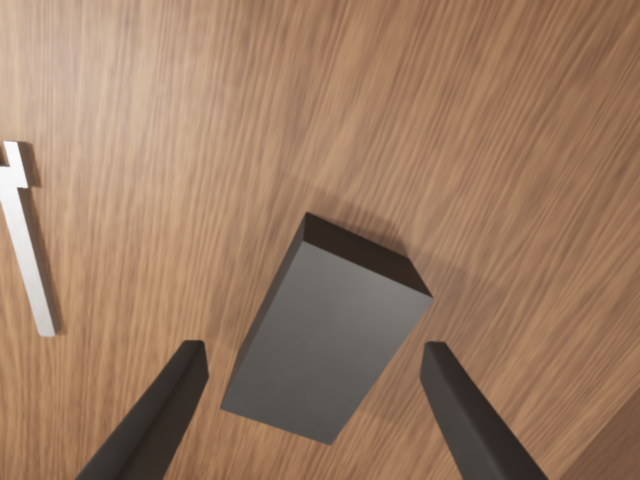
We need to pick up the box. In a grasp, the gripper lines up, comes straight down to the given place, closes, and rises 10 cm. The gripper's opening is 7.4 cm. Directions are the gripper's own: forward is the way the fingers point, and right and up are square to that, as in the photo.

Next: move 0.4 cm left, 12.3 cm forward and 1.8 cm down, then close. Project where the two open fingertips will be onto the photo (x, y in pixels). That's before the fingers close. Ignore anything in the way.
[257, 257] and [361, 258]

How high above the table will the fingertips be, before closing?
7.7 cm

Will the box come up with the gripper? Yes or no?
No

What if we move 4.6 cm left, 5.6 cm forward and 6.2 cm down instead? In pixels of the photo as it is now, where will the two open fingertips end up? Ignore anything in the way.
[169, 376] and [299, 377]

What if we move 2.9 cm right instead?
[292, 360] and [505, 361]
